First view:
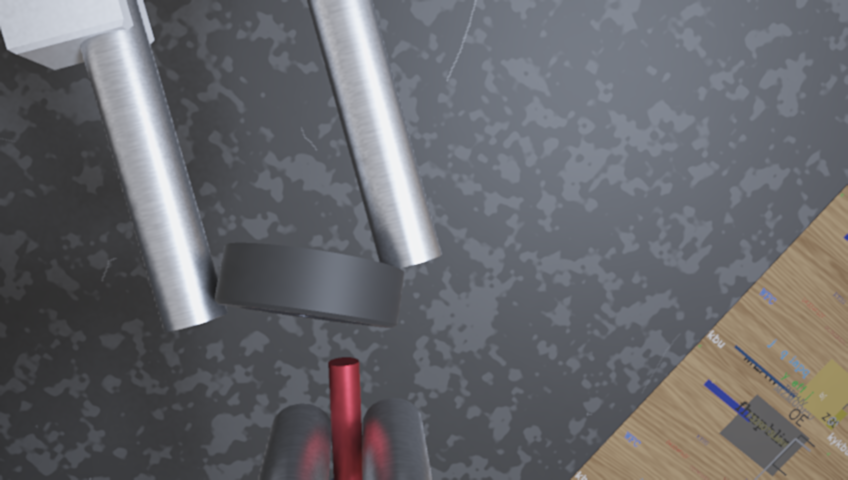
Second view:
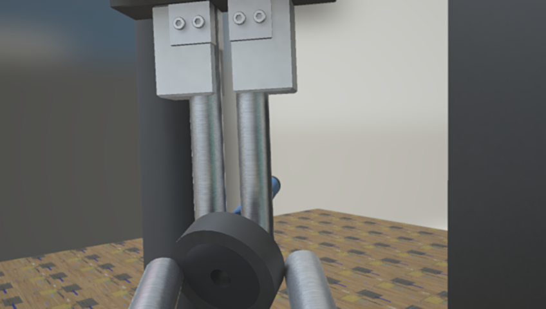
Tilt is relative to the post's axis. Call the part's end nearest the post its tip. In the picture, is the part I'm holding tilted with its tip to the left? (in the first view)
Yes

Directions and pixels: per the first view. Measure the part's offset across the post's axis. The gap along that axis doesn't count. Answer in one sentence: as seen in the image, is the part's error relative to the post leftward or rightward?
Its error is leftward.

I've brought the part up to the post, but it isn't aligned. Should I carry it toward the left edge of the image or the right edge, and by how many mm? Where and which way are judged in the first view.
The right edge, 7.2 mm

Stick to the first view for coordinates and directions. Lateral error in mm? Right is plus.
-7.2 mm

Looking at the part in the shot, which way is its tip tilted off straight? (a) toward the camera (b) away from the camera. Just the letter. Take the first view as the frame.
a
